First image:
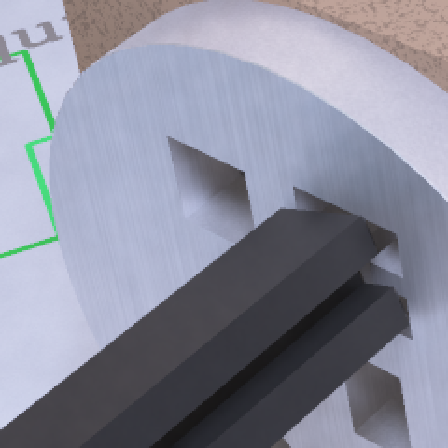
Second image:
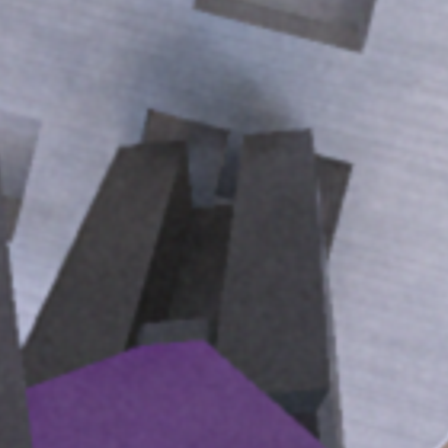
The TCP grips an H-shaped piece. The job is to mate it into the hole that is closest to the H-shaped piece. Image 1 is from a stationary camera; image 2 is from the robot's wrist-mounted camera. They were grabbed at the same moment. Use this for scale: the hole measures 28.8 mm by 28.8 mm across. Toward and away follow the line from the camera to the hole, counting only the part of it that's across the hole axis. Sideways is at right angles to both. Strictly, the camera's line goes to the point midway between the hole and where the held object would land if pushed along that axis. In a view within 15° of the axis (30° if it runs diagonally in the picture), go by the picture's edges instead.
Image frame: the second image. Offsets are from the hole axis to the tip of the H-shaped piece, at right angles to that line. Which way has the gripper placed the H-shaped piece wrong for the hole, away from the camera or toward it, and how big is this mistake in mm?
Toward the camera, 0.9 mm.
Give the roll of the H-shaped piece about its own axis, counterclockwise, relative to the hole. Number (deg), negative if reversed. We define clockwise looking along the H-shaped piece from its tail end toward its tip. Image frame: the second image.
20.5
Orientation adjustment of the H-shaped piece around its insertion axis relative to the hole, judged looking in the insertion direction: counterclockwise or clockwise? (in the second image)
clockwise
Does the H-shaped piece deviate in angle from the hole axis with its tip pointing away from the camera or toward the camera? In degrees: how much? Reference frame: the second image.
0.8 degrees away
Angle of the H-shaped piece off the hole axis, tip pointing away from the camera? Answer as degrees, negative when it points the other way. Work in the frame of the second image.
0.8
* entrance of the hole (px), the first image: (352,262)
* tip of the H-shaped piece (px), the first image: (348,262)
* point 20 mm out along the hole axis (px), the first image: (287,318)
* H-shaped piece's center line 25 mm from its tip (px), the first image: (264,332)
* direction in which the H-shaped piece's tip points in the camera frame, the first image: [0.63, -0.45, 0.63]
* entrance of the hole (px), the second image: (224,236)
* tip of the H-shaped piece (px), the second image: (226,230)
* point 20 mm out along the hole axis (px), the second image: (216,288)
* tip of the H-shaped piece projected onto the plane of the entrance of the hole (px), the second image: (226,229)
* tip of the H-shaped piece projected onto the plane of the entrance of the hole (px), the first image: (349,261)
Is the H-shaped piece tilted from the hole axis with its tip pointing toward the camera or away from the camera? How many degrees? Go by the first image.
0.5 degrees toward
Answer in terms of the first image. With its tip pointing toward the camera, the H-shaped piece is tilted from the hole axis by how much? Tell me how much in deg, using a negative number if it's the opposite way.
0.5
